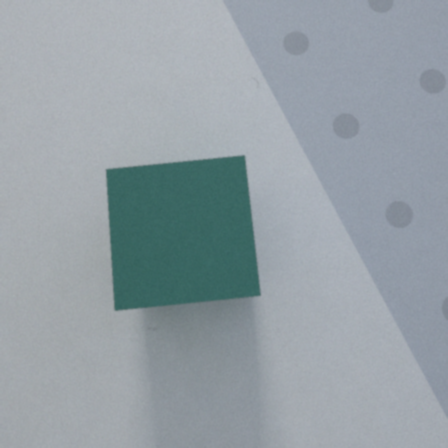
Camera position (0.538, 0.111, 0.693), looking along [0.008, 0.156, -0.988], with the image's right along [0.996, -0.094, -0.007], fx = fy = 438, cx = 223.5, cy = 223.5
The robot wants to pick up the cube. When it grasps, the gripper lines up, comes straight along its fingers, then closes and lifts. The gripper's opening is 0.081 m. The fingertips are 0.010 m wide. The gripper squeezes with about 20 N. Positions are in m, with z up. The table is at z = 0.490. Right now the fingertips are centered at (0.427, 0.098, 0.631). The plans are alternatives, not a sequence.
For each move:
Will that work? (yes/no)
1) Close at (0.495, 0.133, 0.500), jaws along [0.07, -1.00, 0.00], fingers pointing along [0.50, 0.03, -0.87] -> no
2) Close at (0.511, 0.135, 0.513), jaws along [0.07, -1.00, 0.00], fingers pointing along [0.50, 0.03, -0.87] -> yes
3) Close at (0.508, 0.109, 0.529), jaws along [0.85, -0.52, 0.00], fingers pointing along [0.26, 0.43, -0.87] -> no
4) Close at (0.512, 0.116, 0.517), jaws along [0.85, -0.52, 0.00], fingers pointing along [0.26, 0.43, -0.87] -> no
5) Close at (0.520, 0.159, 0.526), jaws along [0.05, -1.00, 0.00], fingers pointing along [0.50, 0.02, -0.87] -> no
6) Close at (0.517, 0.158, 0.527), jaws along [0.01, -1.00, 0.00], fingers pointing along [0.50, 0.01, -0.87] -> no
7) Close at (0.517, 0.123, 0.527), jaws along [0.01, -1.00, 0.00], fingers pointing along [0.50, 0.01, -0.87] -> yes
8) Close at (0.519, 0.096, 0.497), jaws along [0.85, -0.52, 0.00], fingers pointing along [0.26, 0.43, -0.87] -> no
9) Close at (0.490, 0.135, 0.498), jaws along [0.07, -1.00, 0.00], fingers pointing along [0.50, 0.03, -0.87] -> no
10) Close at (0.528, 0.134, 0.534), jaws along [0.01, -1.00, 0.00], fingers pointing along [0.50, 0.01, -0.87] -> yes
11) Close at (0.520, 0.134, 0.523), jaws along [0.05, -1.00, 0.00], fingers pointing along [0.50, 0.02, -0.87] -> yes
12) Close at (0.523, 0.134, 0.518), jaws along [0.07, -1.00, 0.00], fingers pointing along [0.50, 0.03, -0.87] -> yes
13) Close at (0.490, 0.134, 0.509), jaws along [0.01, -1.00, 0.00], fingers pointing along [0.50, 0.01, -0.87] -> no
